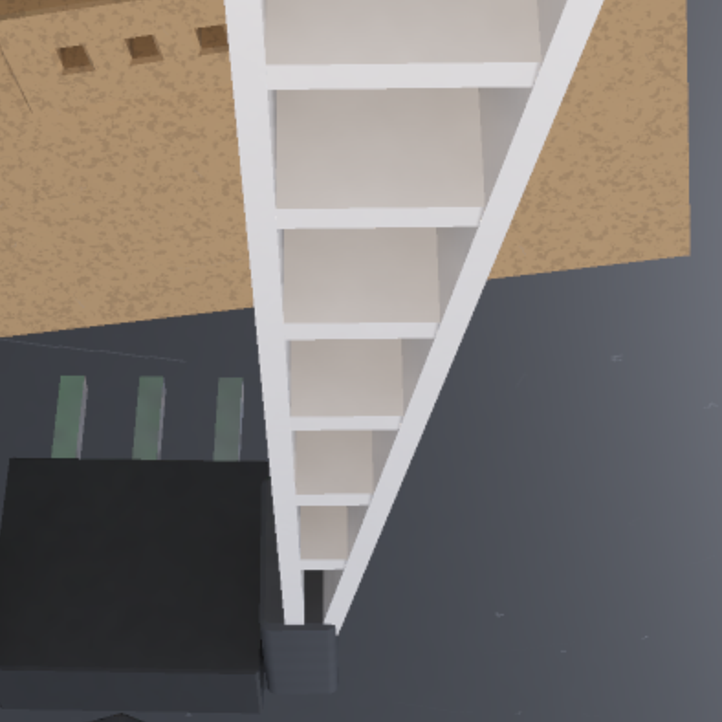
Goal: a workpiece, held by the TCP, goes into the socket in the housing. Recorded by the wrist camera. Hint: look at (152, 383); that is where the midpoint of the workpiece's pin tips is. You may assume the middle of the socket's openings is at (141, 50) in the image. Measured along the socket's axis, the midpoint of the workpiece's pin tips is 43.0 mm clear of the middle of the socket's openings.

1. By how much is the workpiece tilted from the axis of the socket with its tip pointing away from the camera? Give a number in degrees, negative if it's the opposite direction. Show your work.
Tip at (152, 383)
30 mm back along its center line: (129, 646)
If it were straight, that would be at (140, 650)
The difference has a component of 3.4 px toward the camera
At about 4.51 px/mm, that's 3.4 / 4.51 = 0.8 mm
Its tail end leans asin(0.8 / 30) = 2° that way, so its tip points away from the camera
So: 2

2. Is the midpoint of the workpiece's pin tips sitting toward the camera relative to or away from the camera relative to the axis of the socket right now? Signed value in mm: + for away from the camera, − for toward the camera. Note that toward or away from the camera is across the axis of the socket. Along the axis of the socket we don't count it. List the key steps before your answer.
Tip at (152, 383), socket at (141, 50)
Gap along the axis ≈ 43.0 mm
Pushed straight in, it lands at (167, 62)
Its miss has a component of 9.7 px away from the camera
Scale that way ≈ 6.44 px/mm
Offset = 9.7 / 6.44 = 1.5 mm
So: 1.5

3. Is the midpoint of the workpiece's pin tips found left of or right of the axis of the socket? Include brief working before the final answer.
Tip at (152, 383), socket at (141, 50)
Gap along the axis ≈ 43.0 mm
Pushed straight in, it lands at (167, 62)
Its miss has a component of 26.5 px right
Scale that way ≈ 9.01 px/mm
Offset = 26.5 / 9.01 = 2.9 mm
So: right

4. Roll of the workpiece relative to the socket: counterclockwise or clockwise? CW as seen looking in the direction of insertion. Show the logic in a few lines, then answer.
Across its tip, its midline runs from (62, 382) to (243, 384)
Matched to the socket, that would run from (66, 391) to (240, 375)
So it's rolled about 10° clockwise
So: clockwise

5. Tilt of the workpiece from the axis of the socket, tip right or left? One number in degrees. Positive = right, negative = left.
2

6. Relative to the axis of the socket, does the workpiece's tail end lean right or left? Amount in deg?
left, 2°
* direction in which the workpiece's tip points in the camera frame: [0.02, -0.88, 0.47]
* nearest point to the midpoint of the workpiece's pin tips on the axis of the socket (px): (124, 373)
